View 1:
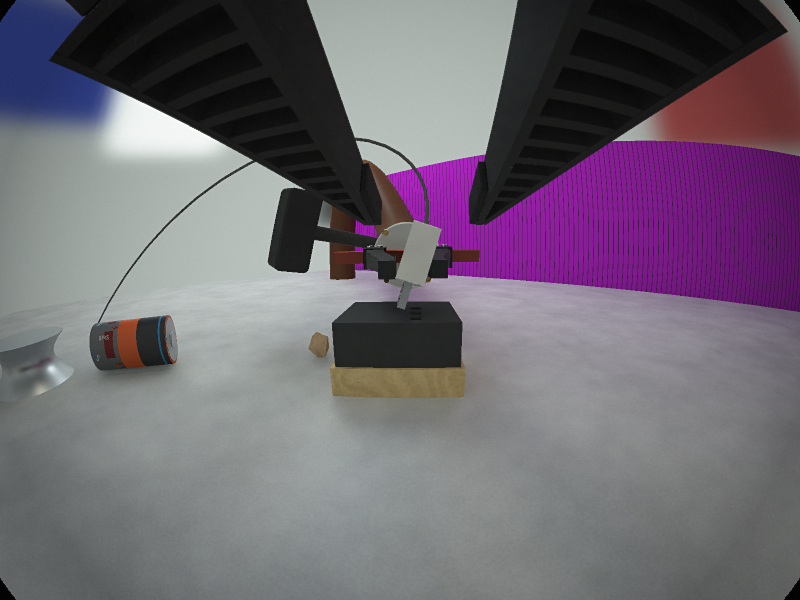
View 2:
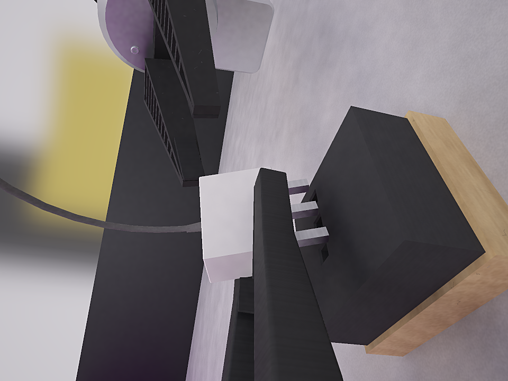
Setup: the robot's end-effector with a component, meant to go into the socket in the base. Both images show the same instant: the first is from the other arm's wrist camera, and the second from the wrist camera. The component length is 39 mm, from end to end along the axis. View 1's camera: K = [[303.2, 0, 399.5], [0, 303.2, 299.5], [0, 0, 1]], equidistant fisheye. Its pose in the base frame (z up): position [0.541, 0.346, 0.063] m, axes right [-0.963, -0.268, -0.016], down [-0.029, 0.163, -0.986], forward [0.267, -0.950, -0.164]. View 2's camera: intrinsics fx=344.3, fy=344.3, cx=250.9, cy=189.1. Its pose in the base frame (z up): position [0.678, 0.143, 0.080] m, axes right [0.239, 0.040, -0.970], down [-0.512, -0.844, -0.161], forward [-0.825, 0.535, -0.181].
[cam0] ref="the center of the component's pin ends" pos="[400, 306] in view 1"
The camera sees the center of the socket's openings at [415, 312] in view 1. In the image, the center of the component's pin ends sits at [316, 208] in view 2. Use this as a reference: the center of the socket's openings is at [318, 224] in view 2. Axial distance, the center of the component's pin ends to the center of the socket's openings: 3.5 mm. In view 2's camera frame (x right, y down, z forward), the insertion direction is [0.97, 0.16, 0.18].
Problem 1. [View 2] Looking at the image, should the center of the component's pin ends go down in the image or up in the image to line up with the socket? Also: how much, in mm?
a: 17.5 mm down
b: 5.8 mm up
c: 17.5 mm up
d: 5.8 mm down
d
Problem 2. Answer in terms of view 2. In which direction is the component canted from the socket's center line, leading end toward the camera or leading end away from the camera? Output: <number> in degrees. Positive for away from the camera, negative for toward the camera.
-8
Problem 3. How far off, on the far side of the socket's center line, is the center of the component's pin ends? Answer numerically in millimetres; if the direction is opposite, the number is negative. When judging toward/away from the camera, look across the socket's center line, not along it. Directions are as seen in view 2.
-5.3
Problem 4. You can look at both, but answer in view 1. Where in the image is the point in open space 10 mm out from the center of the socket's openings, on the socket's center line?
[415, 293]
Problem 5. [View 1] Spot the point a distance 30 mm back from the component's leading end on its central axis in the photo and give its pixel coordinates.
[418, 249]
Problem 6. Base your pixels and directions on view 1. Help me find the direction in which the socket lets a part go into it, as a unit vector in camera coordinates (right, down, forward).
[0.02, 0.99, 0.16]
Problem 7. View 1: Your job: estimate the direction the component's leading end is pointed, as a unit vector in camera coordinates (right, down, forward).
[-0.30, 0.95, 0.04]
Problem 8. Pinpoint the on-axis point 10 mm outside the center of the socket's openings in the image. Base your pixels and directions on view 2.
[291, 220]
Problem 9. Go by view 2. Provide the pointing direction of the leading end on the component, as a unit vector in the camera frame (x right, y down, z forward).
[0.99, -0.15, 0.05]
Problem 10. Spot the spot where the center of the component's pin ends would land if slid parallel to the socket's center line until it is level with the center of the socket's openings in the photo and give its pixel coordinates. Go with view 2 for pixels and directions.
[326, 209]
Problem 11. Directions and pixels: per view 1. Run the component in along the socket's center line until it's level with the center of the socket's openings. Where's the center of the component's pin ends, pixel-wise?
[400, 313]
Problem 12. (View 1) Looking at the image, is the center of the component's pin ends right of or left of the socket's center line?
Left
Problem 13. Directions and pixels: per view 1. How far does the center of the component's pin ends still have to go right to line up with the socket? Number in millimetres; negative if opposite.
+7.8
